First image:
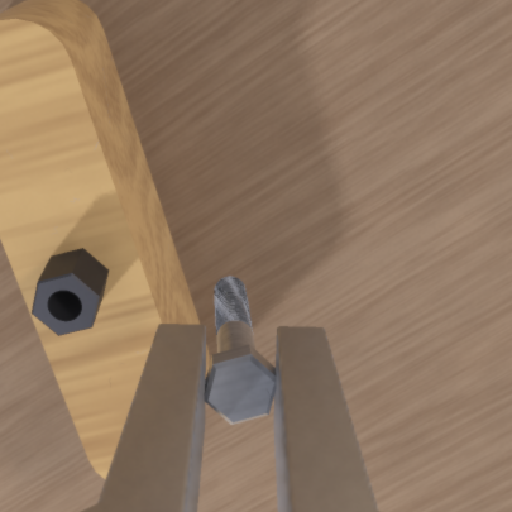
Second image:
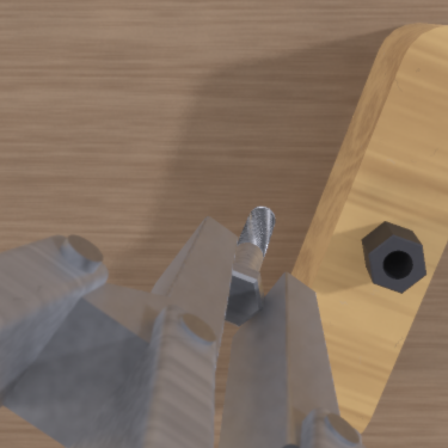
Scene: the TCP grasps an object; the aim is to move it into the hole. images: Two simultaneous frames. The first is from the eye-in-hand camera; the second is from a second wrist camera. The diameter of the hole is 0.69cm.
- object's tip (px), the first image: (229, 290)
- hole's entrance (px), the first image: (64, 305)
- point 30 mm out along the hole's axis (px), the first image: (28, 387)
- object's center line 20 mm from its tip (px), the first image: (234, 330)
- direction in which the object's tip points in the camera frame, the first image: [-0.03, -0.23, 0.97]
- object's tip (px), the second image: (262, 219)
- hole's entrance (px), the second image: (397, 264)
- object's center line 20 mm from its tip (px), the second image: (250, 251)
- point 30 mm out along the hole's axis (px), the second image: (423, 311)
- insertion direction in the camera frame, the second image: [0.03, -0.21, 0.98]
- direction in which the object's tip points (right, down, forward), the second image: [0.15, -0.28, 0.95]
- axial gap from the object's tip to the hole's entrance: 8.4 mm
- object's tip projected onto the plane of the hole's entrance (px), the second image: (261, 209)
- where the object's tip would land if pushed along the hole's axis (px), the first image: (230, 271)
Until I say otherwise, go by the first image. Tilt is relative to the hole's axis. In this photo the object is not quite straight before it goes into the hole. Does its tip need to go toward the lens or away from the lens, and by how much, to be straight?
Toward the lens, 8°
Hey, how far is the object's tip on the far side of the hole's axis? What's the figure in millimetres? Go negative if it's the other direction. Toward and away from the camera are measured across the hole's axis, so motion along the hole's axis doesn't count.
-15.7
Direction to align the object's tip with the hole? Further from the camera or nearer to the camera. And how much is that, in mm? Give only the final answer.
15.7 mm further
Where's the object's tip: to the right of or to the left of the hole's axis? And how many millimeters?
29.7 mm right
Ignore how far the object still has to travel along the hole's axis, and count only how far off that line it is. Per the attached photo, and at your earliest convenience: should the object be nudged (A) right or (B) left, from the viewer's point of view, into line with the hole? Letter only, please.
B
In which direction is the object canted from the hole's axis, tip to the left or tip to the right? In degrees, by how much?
1° left
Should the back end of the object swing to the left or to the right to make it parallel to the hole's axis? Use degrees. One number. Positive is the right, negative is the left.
-1
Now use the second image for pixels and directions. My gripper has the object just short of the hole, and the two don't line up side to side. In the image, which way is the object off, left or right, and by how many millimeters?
Left, 25.5 mm
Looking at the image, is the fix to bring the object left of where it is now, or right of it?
The fix is to bring it right.
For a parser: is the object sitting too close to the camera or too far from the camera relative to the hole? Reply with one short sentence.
It is too close to the camera.
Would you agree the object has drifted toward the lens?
Yes
